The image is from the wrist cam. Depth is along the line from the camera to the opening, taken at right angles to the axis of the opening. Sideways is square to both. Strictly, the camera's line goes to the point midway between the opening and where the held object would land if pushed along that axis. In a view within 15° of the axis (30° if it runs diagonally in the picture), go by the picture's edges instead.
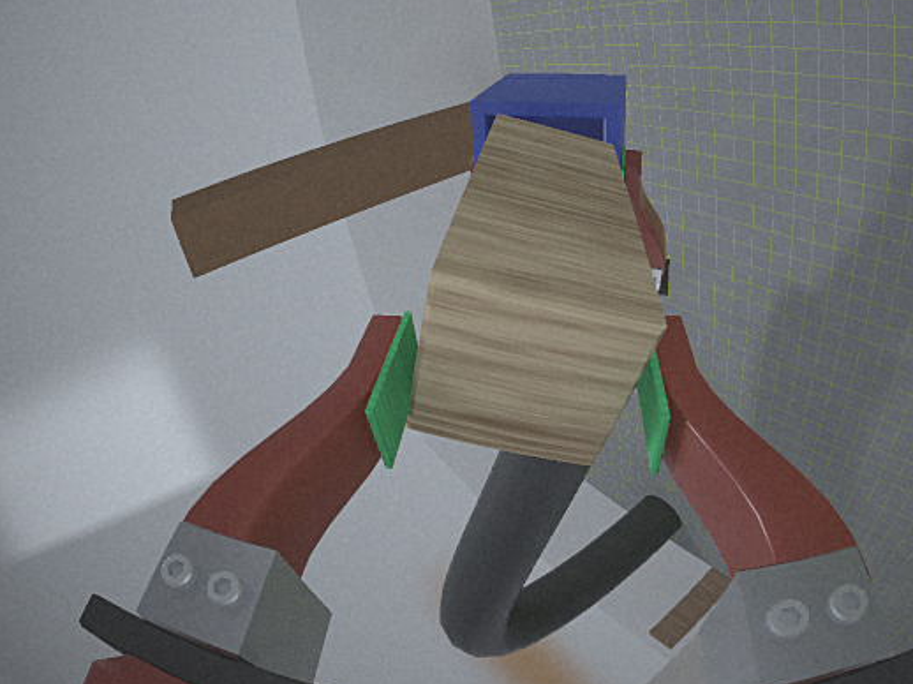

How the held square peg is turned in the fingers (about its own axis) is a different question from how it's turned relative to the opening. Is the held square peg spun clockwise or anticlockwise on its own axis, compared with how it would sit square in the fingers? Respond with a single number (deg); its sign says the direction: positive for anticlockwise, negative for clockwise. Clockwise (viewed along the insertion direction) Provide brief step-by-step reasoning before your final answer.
Across its tip, its midline runs from (487, 167) to (592, 194)
Square in the fingers, that would run from (486, 181) to (594, 180)
So it's rolled about 16° clockwise
Answer: -16
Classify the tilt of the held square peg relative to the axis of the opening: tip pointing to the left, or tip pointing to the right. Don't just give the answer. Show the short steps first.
Tip at (540, 181)
50 mm back along its center line: (534, 249)
If it were straight, that would be at (505, 248)
The difference has a component of 25.7 px to the right
At about 3.6 px/mm, that's 25.7 / 3.6 = 7.1 mm
Its back end leans asin(7.1 / 50) = 8° that way, so its tip points to the left
Answer: left
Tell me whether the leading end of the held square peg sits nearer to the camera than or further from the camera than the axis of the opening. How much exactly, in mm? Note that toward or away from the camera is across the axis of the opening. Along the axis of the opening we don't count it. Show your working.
Tip at (540, 181), opening at (545, 173)
Gap along the axis ≈ 11.8 mm
Pushed straight in, it lands at (546, 169)
Its miss has a component of 3.7 px nearer to the camera
Scale that way ≈ 2.37 px/mm
Offset = 3.7 / 2.37 = 1.6 mm
Answer: nearer, 1.6 mm
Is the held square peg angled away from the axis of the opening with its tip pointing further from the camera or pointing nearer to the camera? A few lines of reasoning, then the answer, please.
Tip at (540, 181)
50 mm back along its center line: (534, 249)
If it were straight, that would be at (505, 248)
The difference has a component of 11.0 px nearer to the camera
At about 3.02 px/mm, that's 11.0 / 3.02 = 3.6 mm
Its back end leans asin(3.6 / 50) = 4° that way, so its tip points further from the camera
Answer: further
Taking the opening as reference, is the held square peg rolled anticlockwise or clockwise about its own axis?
clockwise
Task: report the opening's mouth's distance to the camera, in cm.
19.9 cm
